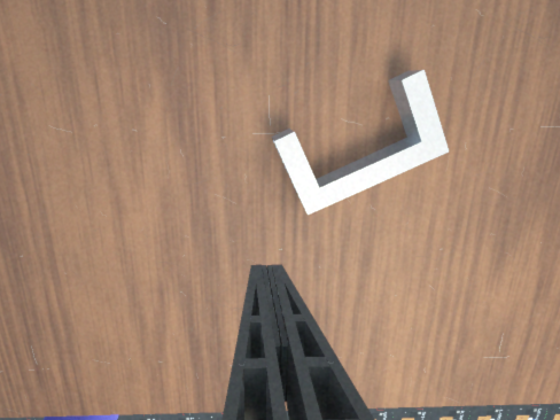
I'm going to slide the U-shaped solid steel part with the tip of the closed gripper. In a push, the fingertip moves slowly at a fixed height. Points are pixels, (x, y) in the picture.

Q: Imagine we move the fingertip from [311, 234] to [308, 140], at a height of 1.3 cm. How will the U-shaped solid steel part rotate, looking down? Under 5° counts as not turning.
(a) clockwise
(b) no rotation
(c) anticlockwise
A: a
